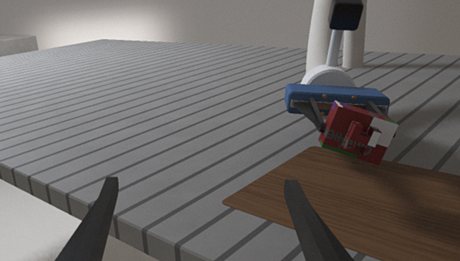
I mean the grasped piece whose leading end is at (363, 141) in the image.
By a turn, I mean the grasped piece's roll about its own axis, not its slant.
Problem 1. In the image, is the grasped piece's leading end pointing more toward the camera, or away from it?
Toward
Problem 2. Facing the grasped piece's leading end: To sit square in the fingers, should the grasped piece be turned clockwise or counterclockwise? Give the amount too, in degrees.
Counterclockwise, 14 deg
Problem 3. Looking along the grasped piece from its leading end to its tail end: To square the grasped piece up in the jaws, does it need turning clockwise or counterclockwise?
Counterclockwise
